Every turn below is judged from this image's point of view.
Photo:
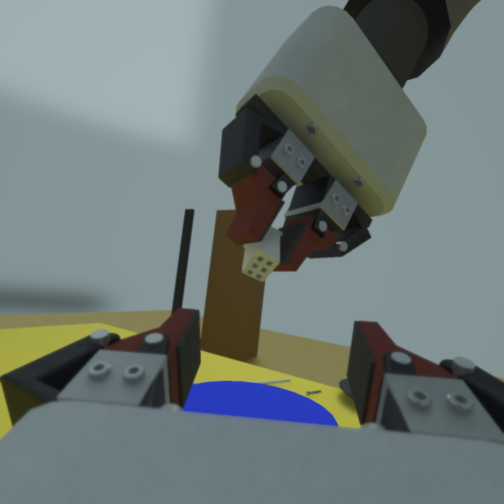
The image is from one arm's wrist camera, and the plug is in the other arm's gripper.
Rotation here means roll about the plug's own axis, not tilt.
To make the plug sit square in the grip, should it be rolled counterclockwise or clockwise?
Clockwise
